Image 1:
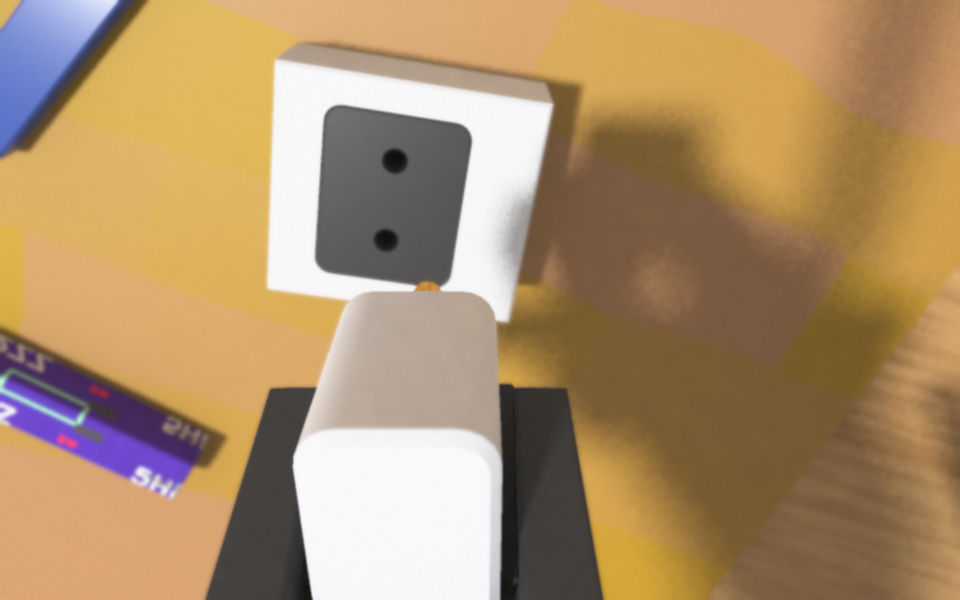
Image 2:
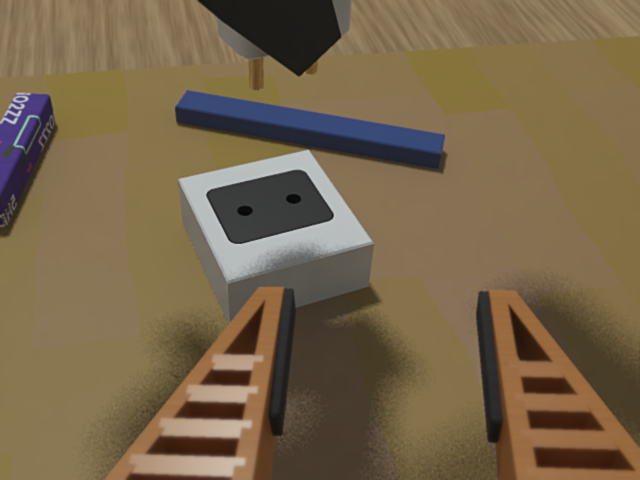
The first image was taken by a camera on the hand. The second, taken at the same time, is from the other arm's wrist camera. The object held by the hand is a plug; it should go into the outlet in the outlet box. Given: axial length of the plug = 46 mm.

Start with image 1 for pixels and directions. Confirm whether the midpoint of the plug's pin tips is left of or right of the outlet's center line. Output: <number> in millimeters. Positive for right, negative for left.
+12.4
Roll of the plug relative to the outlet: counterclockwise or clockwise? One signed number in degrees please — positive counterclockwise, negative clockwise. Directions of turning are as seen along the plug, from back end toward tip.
+9
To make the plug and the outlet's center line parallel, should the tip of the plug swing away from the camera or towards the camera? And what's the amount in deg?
0 degrees
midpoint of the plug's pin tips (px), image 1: [429, 347]
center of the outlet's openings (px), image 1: [390, 201]
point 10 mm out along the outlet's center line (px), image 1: [385, 218]
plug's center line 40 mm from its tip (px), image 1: [408, 538]
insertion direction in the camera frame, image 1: [0.00, -0.46, 0.89]
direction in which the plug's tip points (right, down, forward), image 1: [0.00, -0.46, 0.89]
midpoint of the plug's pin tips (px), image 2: [283, 79]
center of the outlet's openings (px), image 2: [269, 204]
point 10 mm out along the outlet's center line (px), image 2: [269, 183]
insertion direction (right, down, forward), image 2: [-0.04, 0.73, 0.68]
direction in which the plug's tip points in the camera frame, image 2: [-0.04, 0.73, 0.68]
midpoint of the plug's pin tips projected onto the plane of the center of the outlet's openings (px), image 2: [282, 225]
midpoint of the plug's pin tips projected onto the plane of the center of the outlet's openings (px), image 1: [445, 210]
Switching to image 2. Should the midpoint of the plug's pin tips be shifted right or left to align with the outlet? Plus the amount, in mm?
left, 4.5 mm
